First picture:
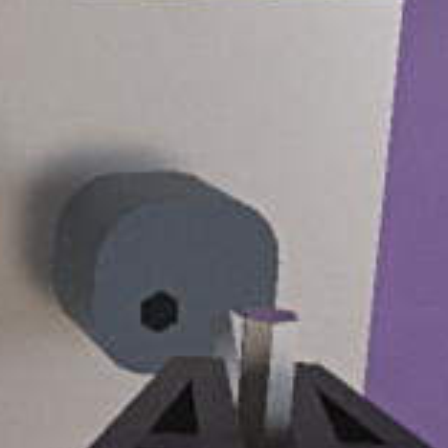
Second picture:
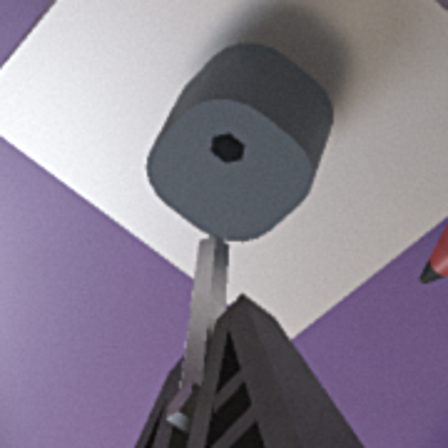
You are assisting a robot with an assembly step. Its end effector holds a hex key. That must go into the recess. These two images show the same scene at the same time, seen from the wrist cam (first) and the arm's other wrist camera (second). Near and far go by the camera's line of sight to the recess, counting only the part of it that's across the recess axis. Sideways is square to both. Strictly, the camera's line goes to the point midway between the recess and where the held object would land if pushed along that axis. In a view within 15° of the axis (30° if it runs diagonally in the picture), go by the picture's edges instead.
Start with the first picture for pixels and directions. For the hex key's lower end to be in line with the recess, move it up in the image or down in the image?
down

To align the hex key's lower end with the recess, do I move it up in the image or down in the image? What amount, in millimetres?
4 mm down

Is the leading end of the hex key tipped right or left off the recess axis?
right

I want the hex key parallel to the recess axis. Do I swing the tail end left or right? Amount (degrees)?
20.3° right
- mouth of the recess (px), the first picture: [159, 312]
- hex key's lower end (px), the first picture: [228, 330]
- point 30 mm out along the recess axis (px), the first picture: [268, 402]
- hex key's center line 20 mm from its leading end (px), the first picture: [240, 397]
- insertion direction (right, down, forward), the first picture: [-0.35, -0.28, 0.90]
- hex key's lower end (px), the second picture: [213, 249]
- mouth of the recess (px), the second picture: [227, 148]
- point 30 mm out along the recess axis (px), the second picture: [165, 287]
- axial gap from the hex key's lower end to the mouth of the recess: 19 mm
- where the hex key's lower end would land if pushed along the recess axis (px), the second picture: [248, 165]
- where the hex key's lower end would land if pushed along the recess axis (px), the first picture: [162, 280]
